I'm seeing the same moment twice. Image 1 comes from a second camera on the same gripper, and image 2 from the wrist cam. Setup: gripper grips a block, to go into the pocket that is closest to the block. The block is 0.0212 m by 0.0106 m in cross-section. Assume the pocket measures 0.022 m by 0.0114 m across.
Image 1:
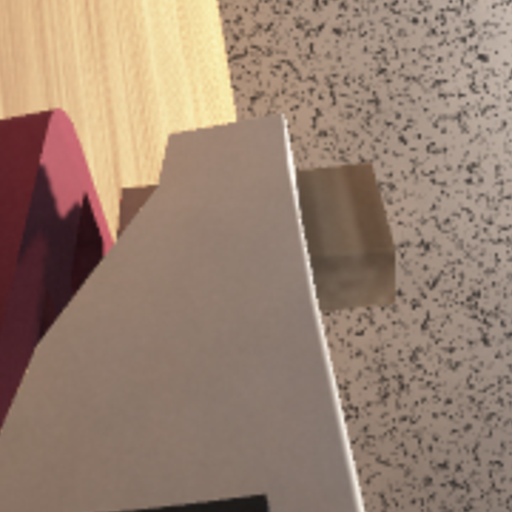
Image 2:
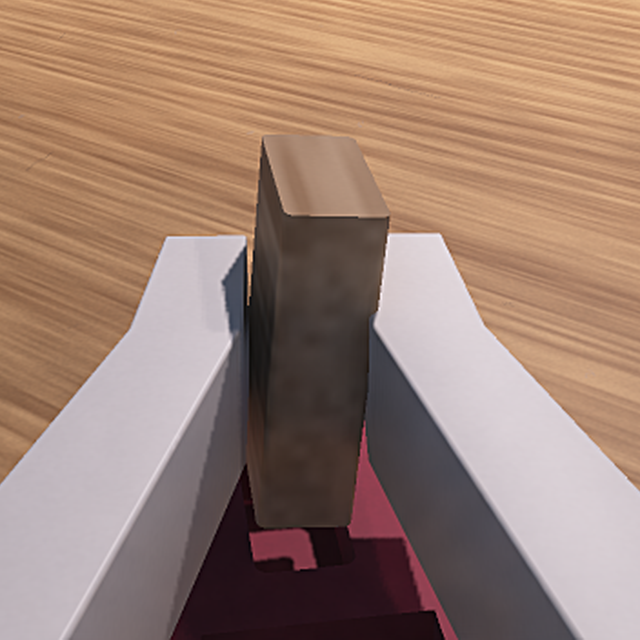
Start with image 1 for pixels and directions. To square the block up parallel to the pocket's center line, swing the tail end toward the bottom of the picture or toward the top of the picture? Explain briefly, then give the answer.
Tip at (123, 257)
30 mm back along its center line: (330, 236)
If it were straight, that would be at (329, 222)
The difference has a component of 14.2 px toward the bottom of the picture
At about 7.01 px/mm, that's 14.2 / 7.01 = 2.0 mm
Its tail end leans asin(2.0 / 30) = 4° that way, so its tip points toward the top of the picture
Answer: up

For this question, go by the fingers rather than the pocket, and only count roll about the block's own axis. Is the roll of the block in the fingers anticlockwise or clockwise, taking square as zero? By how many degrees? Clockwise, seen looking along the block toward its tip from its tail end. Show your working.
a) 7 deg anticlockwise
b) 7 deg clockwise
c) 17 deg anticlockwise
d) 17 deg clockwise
Across its tip, its midline runs from (117, 228) to (129, 284)
Square in the fingers, that would run from (117, 225) to (129, 287)
So it's rolled about 7° anticlockwise
Answer: a

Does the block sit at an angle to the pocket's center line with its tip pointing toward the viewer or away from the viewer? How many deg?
4 deg toward

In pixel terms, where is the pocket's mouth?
(88, 263)

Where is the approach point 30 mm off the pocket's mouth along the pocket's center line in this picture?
(293, 229)

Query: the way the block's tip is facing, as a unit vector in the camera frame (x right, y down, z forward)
[-0.99, 0.10, 0.02]

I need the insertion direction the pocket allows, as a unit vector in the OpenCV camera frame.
[-0.98, 0.18, 0.08]

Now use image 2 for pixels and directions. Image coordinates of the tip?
(292, 467)

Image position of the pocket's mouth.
(292, 504)

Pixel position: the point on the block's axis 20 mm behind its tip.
(307, 319)

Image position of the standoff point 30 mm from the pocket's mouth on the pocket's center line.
(290, 283)

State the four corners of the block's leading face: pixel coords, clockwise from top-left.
(238, 415), (323, 415), (352, 526), (257, 528)

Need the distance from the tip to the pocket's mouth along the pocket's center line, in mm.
5.3

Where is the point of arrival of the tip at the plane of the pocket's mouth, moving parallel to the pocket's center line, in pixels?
(292, 503)

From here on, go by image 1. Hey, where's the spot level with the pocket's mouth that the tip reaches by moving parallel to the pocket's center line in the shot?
(88, 262)

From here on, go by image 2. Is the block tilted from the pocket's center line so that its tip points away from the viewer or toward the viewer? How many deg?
1 deg toward
